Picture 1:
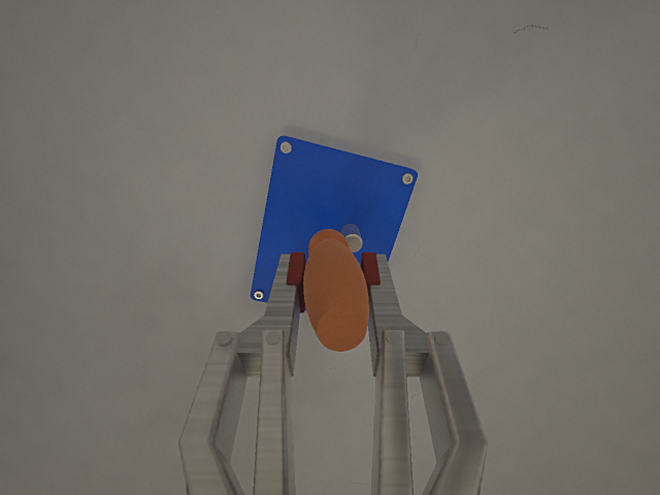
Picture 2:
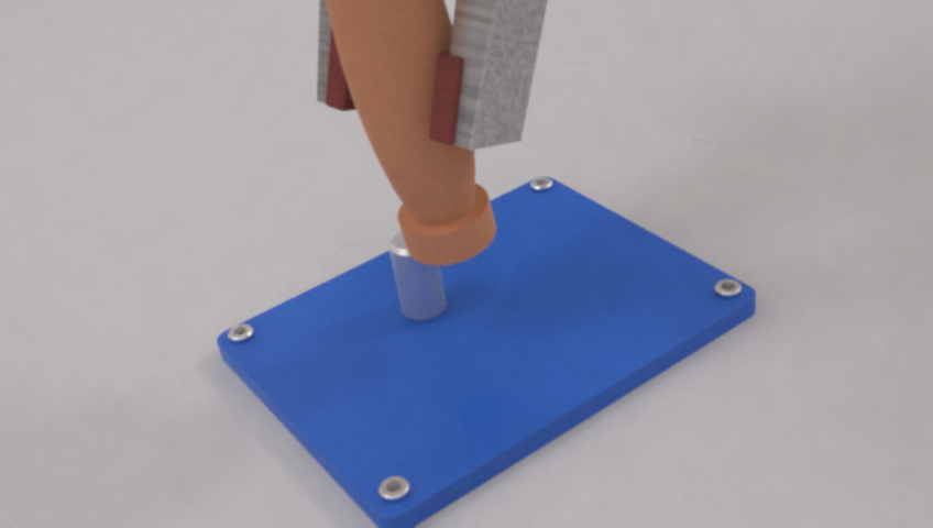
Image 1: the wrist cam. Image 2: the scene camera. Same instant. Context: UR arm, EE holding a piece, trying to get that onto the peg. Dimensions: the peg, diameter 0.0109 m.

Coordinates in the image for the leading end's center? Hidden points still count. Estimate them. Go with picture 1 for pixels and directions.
[328, 247]

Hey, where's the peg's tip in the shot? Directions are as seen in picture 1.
[352, 244]

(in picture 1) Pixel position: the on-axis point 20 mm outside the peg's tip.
[355, 259]

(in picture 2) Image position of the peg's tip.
[411, 238]

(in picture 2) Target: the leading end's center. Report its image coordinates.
[451, 237]

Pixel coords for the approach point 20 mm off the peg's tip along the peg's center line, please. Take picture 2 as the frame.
[397, 163]

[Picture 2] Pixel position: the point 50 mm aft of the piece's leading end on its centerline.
[393, 34]

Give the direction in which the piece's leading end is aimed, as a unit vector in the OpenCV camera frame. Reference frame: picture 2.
[0.22, 0.78, 0.58]

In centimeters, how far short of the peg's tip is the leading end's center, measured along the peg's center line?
0.46 cm

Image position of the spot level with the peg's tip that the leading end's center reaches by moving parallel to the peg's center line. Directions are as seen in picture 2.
[454, 254]

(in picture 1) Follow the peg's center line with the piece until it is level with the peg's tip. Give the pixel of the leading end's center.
[328, 244]

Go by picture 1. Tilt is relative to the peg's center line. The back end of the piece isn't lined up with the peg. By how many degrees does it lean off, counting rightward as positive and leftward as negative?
+3°

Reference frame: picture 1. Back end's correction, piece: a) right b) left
b

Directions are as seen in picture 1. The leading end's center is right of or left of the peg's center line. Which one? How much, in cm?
left, 1.29 cm

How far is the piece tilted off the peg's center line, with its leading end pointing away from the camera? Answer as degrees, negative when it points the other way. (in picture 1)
5

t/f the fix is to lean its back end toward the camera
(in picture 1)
false

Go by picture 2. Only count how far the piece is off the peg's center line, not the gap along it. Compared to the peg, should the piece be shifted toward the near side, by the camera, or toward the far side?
Toward the far side, 9.4 mm.

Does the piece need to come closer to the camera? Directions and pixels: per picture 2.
No.

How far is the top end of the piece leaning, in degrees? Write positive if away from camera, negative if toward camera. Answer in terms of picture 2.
-2°
